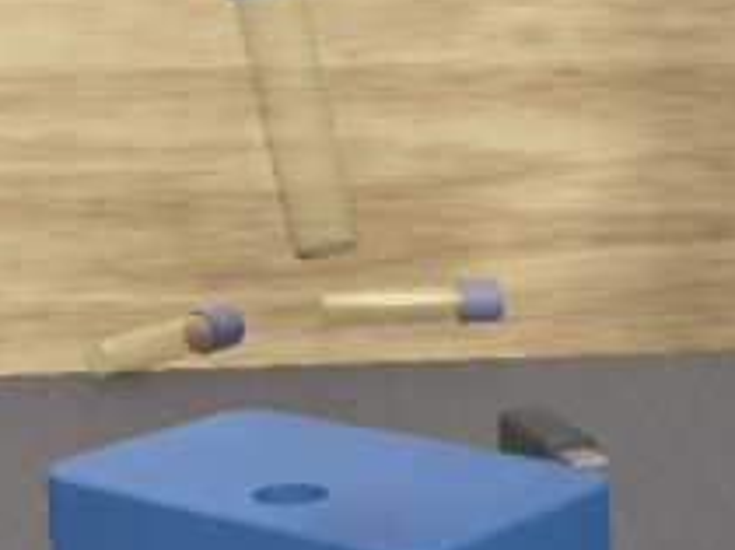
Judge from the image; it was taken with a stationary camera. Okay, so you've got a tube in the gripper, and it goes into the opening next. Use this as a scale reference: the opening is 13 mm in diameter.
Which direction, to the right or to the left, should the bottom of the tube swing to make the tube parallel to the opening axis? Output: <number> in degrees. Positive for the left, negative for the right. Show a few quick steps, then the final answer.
Bottom at (326, 250)
30 mm back along its center line: (287, 78)
If it were straight, that would be at (321, 72)
The difference has a component of 33.9 px to the left
At about 6.0 px/mm, that's 33.9 / 6.0 = 5.6 mm
Its top leans asin(5.6 / 30) = 11° that way, so its bottom points to the right
Answer: 11
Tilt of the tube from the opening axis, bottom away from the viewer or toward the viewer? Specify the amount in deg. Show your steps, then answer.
If it were straight, the tube would be seen about 81° from end-on
It's seen about 77° from end-on
Its top leans 81 - 77 = 4° toward the viewer, so its bottom points away from the viewer
Answer: away, 4°
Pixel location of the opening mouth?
(289, 494)
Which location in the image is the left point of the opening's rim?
(251, 495)
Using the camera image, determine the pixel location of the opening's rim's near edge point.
(289, 505)
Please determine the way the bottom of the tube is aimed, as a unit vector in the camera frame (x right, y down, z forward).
[0.22, 0.96, 0.16]
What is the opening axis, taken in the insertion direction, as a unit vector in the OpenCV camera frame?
[0.03, 1.00, 0.08]
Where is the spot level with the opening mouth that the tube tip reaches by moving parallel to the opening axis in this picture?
(334, 488)
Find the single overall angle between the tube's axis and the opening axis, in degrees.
12°
